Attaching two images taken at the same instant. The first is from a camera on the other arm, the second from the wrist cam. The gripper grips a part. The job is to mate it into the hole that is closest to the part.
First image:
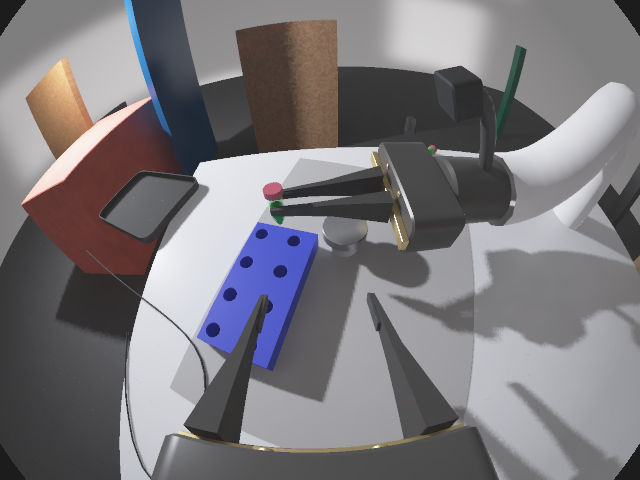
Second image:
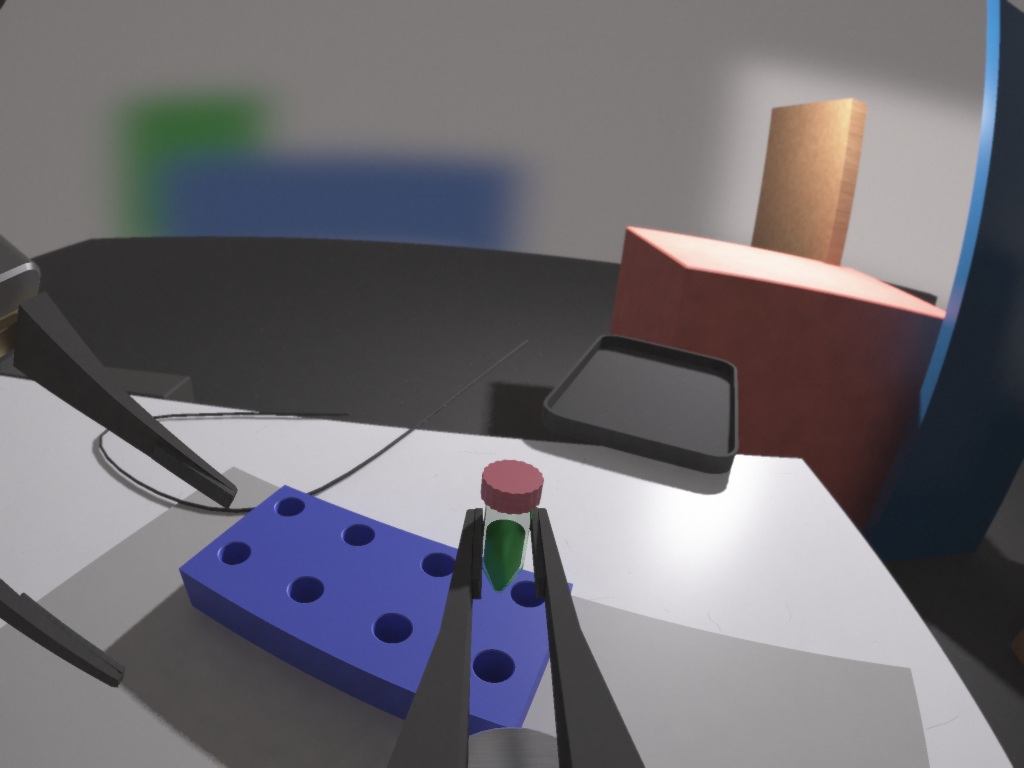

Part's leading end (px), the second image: (498, 589)
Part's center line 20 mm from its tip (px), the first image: (277, 208)
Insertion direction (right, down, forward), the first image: [0.04, 0.61, 0.79]
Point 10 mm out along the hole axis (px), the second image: (495, 648)
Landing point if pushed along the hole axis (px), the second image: (491, 644)
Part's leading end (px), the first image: (280, 223)
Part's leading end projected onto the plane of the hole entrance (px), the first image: (285, 242)
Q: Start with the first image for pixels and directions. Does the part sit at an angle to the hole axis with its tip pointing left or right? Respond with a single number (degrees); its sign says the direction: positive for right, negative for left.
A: 0
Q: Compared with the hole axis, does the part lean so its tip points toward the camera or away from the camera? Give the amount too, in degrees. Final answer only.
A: 1° toward
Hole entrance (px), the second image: (493, 665)
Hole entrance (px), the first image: (294, 240)
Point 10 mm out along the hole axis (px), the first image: (292, 234)
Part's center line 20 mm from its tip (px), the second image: (504, 542)
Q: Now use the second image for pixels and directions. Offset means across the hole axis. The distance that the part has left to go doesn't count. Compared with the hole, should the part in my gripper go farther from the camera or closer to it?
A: It should go closer to the camera.
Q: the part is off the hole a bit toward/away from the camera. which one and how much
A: away, 9.3 mm
